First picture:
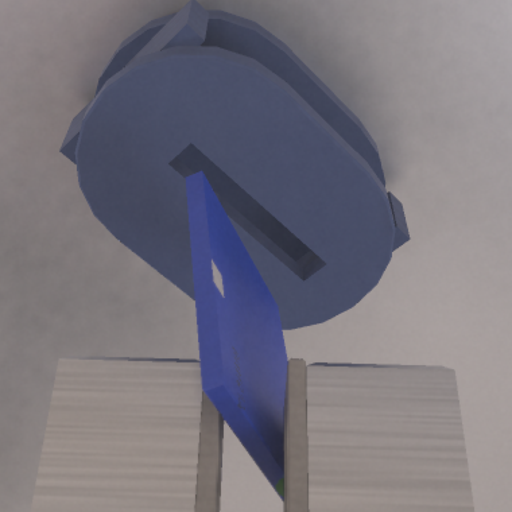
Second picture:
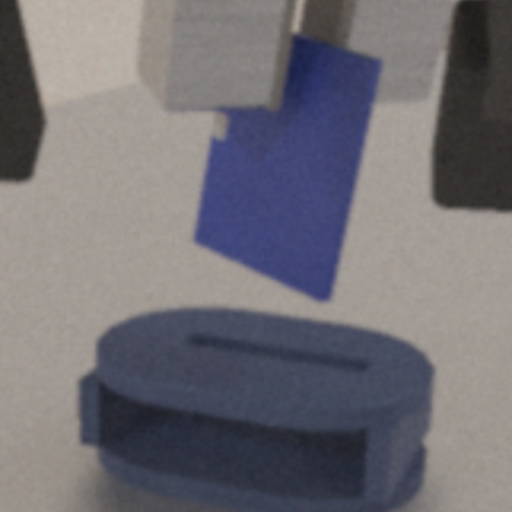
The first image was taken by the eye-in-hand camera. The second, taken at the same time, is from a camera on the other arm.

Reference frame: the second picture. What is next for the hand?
Tilt the held SD card's rear end 8.7° left, pivoting on its leading end. Twist it 21.6° counterclockwise, as seen from its rear end. Move the held SD card 3 mm right and 2 mm towards the camera. Then push it straight in.
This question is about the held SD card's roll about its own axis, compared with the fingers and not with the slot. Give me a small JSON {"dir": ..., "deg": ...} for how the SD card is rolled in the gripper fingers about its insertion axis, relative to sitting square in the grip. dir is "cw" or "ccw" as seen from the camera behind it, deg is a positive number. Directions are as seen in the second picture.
{"dir": "ccw", "deg": 23.1}
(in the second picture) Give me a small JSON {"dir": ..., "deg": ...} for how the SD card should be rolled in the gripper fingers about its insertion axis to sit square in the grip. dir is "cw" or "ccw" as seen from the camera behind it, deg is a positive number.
{"dir": "cw", "deg": 23.1}
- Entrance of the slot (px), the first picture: (250, 215)
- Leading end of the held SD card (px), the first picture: (234, 245)
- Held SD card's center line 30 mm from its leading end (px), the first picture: (262, 443)
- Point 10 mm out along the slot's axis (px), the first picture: (248, 258)
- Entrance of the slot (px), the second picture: (276, 352)
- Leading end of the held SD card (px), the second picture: (259, 271)
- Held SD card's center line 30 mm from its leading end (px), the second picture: (301, 51)
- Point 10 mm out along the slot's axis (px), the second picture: (279, 282)
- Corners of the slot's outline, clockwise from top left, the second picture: (182, 343), (194, 333), (373, 361), (364, 372)
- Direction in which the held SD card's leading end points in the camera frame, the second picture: [-0.19, 0.92, 0.33]
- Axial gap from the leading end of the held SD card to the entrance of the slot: 11 mm
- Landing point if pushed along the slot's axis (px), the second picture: (256, 347)
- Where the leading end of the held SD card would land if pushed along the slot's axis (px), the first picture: (237, 198)
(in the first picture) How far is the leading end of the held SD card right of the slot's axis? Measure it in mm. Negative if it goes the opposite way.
-2
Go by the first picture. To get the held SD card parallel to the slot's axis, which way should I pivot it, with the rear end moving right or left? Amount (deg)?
Left, 7.3°
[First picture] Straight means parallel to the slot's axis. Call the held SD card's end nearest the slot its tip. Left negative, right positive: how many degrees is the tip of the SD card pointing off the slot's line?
-7.3°
